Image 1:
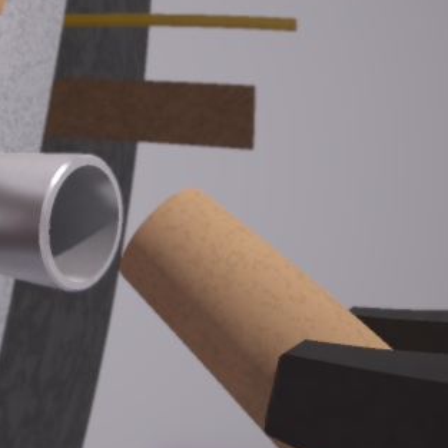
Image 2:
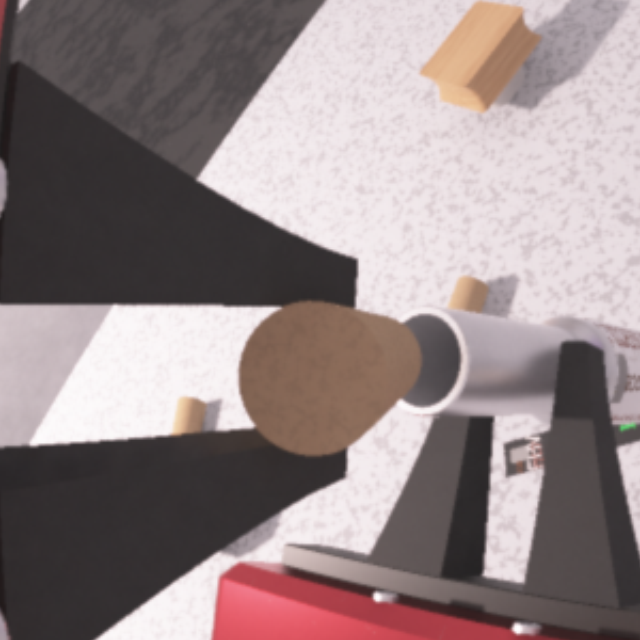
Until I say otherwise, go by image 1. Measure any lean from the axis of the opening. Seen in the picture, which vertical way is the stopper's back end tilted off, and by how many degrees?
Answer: Down, 32°
